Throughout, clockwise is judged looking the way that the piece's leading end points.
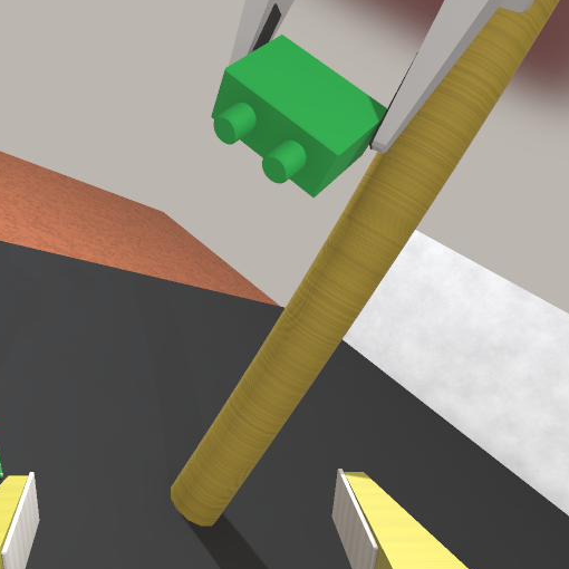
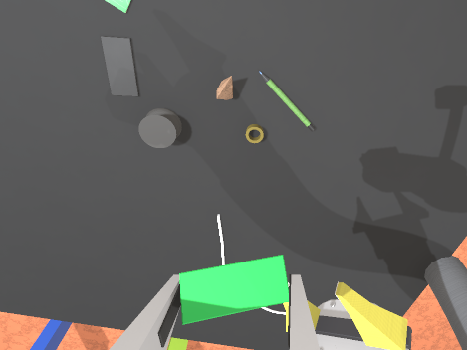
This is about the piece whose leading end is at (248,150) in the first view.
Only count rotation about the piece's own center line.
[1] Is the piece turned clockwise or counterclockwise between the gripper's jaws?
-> Counterclockwise
